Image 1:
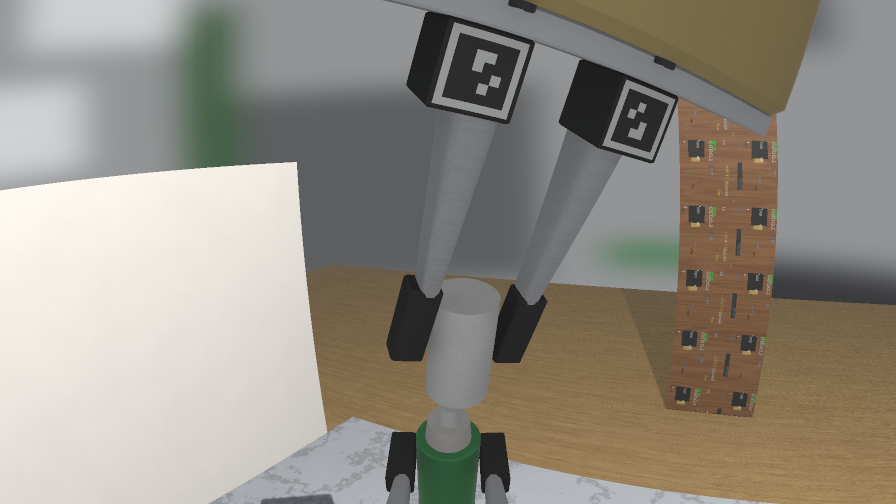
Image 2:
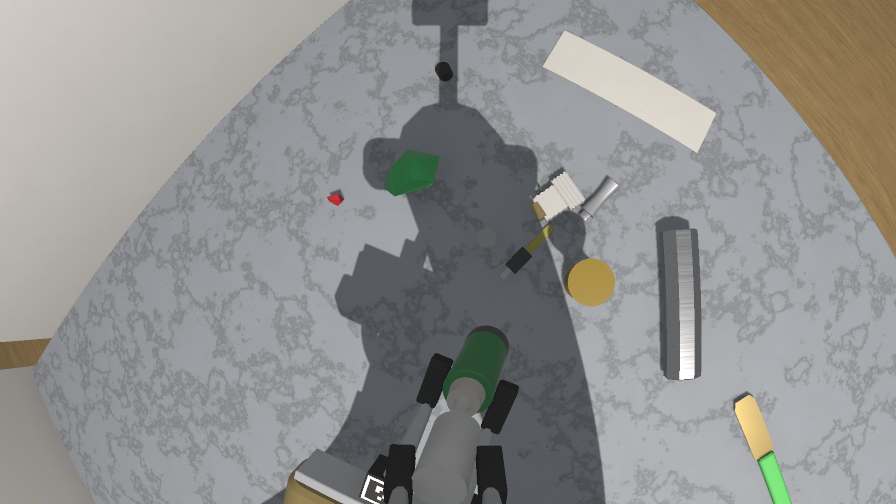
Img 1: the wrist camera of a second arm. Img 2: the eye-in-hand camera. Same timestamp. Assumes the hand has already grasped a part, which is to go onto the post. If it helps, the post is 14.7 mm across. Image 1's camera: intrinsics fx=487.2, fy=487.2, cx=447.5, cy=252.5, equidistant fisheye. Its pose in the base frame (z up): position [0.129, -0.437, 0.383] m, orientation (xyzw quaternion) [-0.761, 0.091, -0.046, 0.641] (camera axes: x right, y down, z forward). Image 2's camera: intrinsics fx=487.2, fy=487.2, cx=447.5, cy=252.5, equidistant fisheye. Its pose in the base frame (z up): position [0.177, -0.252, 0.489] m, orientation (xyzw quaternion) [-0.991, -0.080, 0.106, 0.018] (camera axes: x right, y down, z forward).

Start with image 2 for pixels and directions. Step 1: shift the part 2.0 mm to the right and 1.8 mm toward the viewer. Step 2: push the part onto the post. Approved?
No. That move goes the wrong way. Tilt the part's tail end 3° to the left, pivoting on its leading end. Move the part 2.0 mm to the left and 1.8 mm toward the viewer. Then slide it straight on.
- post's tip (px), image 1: (449,407)
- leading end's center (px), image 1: (456,388)
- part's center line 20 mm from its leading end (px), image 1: (462,332)
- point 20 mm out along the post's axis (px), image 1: (450,357)
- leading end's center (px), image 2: (457,430)
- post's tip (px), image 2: (460,410)
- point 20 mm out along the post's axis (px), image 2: (446,440)
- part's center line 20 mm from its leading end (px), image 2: (446,464)
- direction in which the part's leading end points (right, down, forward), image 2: [0.20, -0.25, 0.95]
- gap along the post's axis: 10.1 mm
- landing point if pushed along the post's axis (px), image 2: (463,415)
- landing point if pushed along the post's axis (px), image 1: (455,412)
